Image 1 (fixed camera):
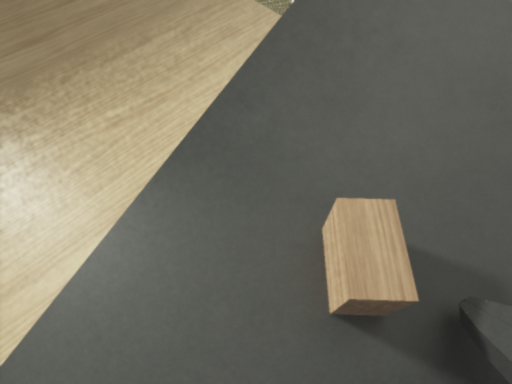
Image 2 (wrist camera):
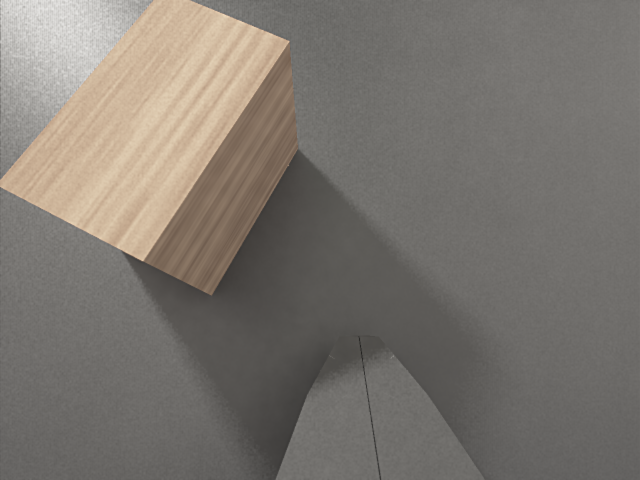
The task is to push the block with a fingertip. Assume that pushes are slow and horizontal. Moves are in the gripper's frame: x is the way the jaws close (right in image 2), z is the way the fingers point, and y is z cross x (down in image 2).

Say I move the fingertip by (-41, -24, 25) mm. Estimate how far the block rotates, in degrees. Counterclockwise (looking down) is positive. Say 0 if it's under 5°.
-28

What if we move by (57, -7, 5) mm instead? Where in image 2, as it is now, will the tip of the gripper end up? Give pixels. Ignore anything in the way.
(595, 313)
